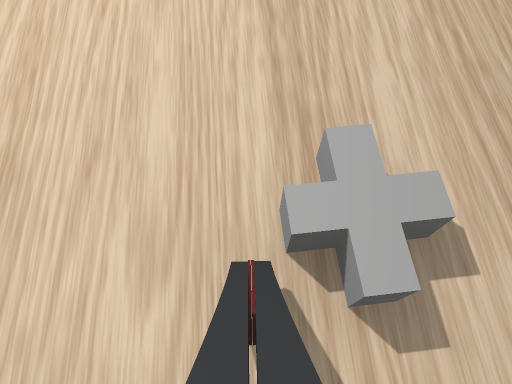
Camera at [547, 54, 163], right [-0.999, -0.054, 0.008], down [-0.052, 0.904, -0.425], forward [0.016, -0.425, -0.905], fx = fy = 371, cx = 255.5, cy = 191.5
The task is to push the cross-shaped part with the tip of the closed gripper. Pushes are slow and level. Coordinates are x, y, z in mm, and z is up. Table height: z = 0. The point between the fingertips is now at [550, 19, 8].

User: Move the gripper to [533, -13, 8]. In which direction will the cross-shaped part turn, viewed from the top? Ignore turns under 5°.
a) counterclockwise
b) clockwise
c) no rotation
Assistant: b

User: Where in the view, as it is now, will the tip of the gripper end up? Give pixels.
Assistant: [292, 206]

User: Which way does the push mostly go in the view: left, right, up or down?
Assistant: up

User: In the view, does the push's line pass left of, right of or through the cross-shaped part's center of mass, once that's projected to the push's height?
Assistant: Left of it
